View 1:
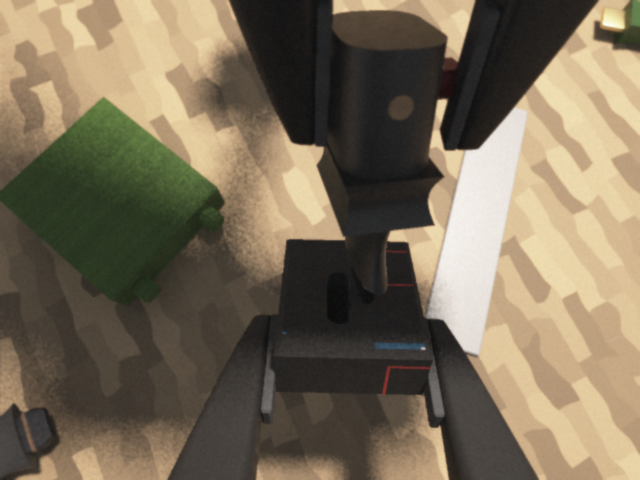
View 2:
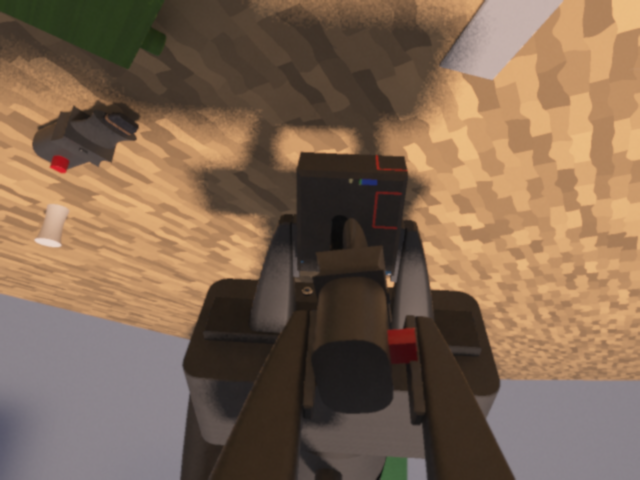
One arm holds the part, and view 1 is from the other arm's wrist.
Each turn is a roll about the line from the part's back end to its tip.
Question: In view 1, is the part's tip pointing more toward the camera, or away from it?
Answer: away

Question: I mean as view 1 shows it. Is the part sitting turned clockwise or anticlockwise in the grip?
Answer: anticlockwise
